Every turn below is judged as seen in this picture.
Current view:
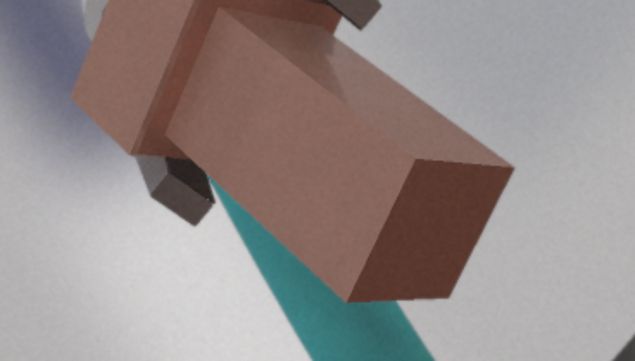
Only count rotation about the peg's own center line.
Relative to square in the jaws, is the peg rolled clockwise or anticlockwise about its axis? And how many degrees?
17° anticlockwise

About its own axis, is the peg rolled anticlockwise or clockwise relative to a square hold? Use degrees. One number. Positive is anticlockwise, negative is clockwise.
+17

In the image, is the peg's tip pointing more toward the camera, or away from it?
toward
